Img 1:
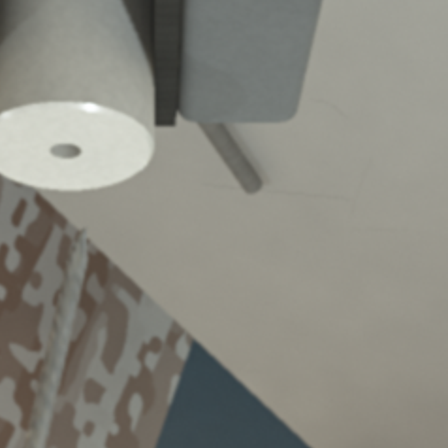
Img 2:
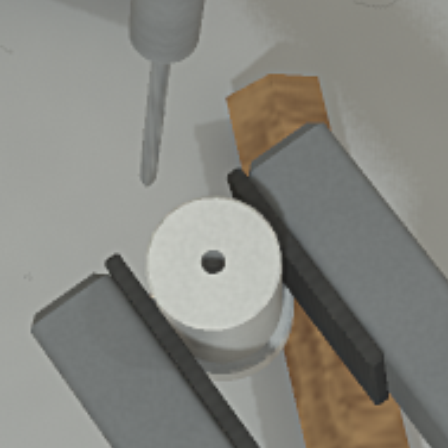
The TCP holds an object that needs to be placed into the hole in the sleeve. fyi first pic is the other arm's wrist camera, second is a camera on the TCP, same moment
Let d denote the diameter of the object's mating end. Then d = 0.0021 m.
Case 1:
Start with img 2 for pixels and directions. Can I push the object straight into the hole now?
Not yet. Tilt the object's rear end 7° left and 10° down in the image, pivoting on its tip. Move the object 8.3 mm right and 9.0 mm down in the image. Then guide it straight in.
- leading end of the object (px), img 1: [84, 228]
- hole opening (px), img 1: [65, 151]
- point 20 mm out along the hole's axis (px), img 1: [61, 344]
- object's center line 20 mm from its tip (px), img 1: [42, 412]
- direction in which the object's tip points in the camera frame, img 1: [0.20, -0.94, 0.27]
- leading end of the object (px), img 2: [146, 186]
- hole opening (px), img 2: [213, 261]
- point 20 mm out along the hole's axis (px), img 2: [206, 227]
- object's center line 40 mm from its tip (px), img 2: [164, 34]
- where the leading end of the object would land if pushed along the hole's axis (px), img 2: [148, 190]
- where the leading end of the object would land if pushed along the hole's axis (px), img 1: [84, 208]
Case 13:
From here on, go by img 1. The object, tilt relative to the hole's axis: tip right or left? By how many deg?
right, 11°
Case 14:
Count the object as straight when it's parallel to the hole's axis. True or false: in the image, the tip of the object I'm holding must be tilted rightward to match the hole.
False
